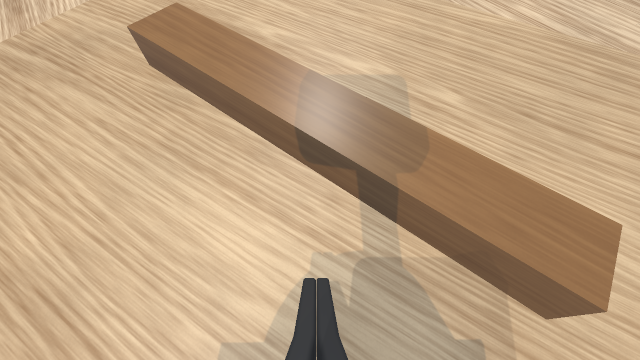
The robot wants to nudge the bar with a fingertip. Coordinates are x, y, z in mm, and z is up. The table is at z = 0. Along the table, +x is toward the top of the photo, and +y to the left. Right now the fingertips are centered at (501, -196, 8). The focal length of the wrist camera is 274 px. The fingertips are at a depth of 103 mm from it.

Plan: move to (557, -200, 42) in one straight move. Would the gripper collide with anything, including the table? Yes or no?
No
